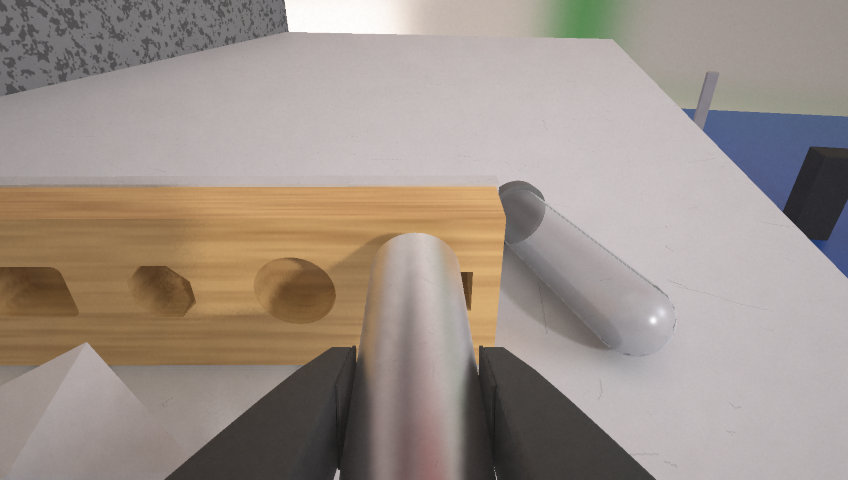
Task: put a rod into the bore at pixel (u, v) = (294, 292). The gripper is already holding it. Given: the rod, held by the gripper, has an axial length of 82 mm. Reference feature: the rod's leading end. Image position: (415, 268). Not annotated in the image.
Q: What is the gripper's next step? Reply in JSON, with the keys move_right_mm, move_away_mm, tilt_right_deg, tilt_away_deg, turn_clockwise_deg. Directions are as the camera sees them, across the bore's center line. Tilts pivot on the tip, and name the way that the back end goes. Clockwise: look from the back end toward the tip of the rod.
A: {"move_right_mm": -34.9, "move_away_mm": 23.8, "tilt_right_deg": -1, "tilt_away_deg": 2, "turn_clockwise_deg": 0}
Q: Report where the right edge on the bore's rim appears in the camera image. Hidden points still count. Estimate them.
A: (335, 300)
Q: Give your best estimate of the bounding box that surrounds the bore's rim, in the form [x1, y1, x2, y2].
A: [253, 257, 335, 323]
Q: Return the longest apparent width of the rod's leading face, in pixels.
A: 74 px
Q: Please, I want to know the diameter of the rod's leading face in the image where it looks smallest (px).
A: 63 px
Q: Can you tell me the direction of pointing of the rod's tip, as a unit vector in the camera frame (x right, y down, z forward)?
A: [-0.03, -0.47, 0.88]
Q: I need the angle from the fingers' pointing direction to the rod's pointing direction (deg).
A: 20°
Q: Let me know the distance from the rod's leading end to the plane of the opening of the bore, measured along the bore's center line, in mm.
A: 7 mm
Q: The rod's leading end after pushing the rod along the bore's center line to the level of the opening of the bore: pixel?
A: (415, 257)
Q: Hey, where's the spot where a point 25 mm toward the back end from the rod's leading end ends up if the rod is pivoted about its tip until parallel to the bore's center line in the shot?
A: (413, 322)
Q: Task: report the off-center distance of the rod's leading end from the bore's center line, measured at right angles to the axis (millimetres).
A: 42 mm
